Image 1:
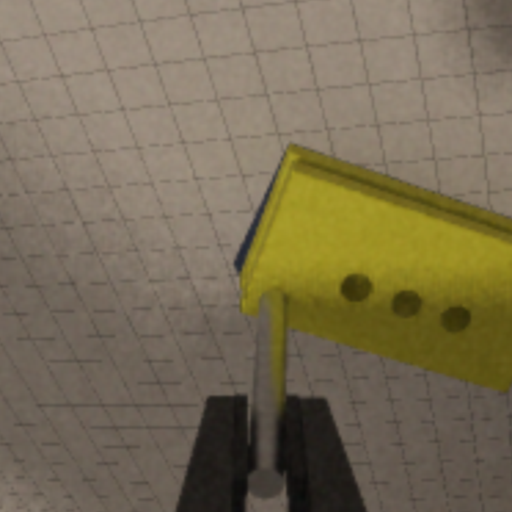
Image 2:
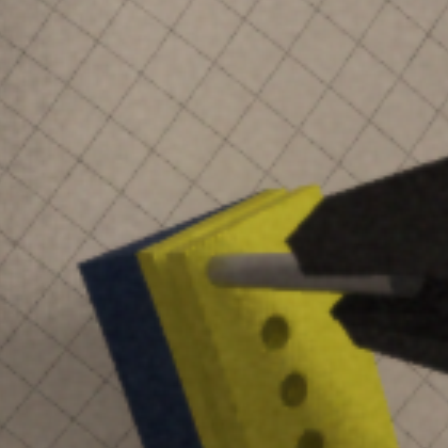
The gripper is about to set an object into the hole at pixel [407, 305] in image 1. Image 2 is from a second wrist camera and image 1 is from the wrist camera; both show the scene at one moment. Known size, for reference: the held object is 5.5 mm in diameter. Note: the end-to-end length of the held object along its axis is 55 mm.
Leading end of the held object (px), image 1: (273, 302)
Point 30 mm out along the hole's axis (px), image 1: (432, 382)
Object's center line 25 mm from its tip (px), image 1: (270, 373)
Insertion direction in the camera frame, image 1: [0.02, -0.29, 0.96]
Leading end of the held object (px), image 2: (220, 270)
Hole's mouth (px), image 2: (295, 390)
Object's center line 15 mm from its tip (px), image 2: (262, 271)
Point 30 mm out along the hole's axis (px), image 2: (399, 409)
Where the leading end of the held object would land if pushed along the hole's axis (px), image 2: (216, 270)
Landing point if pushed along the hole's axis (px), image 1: (273, 299)

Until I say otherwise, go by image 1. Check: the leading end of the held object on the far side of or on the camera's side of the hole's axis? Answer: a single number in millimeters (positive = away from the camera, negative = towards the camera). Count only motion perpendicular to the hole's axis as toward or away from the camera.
-6.7

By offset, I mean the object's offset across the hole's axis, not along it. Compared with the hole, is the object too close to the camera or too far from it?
Too close

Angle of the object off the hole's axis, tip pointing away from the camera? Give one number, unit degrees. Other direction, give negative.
-3
